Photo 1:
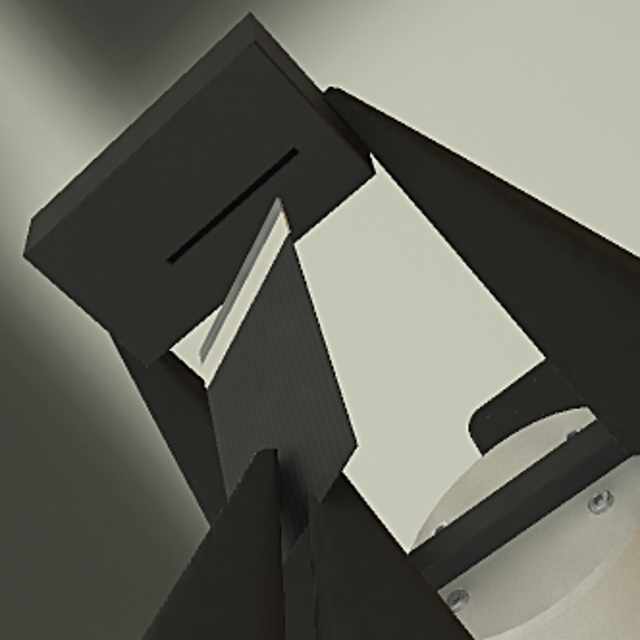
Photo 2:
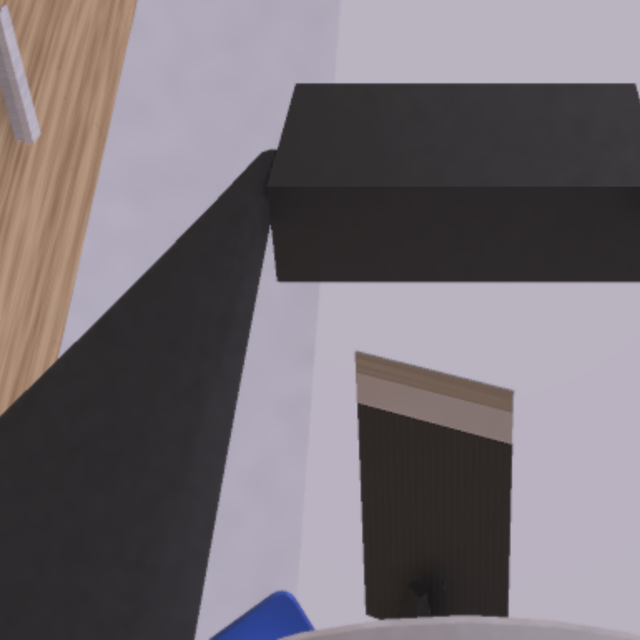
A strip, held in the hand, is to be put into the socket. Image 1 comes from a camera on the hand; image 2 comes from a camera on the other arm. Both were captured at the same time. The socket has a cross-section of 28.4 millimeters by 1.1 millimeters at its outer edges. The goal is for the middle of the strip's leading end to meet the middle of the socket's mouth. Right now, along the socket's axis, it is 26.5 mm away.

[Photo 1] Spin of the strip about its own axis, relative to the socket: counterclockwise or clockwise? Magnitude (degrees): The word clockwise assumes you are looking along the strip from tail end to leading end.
counterclockwise, 23 degrees

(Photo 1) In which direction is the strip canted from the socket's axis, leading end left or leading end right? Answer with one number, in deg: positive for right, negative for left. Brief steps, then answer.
Leading end at (237, 277)
50 mm back along its center line: (291, 497)
If it were straight, that would be at (253, 467)
The difference has a component of 36.0 px right
At about 8.56 px/mm, that's 36.0 / 8.56 = 4.2 mm
Its tail end leans asin(4.2 / 50) = 5° that way, so its leading end points left
Final answer: -5

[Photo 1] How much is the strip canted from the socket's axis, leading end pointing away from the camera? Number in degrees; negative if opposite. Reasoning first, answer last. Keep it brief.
Leading end at (237, 277)
50 mm back along its center line: (291, 497)
If it were straight, that would be at (253, 467)
The difference has a component of 34.8 px away from the camera
At about 7.03 px/mm, that's 34.8 / 7.03 = 5.0 mm
Its tail end leans asin(5.0 / 50) = 6° that way, so its leading end points towards the camera
Final answer: -6

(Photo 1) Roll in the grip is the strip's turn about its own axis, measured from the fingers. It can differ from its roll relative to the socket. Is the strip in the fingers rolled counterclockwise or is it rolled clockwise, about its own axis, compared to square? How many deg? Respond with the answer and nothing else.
clockwise, 29 degrees
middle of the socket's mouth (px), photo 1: (232, 208)
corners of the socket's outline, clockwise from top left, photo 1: (168, 260), (294, 148), (298, 153), (172, 264)
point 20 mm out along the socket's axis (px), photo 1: (236, 260)
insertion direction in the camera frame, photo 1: [-0.05, -0.56, 0.82]
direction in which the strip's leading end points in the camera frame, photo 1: [-0.14, -0.63, 0.76]
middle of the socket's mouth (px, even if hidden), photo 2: (430, 234)
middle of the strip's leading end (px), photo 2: (432, 370)
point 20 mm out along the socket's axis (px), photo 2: (432, 339)
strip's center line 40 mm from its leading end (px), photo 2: (434, 565)
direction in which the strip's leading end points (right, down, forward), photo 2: [0.00, -0.92, -0.39]
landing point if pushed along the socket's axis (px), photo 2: (429, 233)
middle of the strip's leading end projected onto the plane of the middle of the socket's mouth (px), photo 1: (232, 206)
